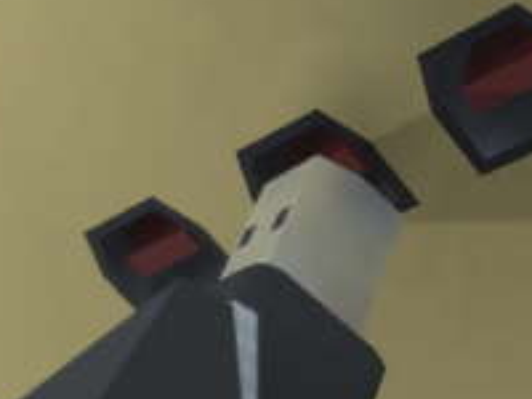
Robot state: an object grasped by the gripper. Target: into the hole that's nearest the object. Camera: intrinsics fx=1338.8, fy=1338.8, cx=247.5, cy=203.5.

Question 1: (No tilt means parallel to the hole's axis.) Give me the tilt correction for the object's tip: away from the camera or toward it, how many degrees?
Away from the camera, 10.5°
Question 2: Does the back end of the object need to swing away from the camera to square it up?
No
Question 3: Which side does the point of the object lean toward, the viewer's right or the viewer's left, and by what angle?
The viewer's right, 3.2°
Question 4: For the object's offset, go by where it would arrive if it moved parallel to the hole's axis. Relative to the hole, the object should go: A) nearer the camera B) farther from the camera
B
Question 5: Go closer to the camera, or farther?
Farther.
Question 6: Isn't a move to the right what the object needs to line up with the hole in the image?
No
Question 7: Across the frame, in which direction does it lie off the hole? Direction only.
right
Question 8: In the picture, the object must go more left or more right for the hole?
More left
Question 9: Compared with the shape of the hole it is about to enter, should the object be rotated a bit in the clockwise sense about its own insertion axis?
Yes
